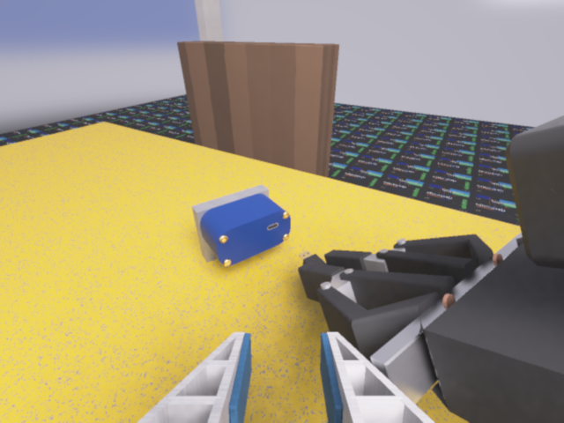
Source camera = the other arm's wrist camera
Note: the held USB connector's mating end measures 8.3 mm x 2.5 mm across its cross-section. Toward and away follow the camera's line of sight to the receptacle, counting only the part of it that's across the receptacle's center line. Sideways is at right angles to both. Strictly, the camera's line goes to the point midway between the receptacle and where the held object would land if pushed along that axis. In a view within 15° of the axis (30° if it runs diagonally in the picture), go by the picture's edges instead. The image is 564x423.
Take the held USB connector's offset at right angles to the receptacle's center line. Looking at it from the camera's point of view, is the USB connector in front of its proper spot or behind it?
behind

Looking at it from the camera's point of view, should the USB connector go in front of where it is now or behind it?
front
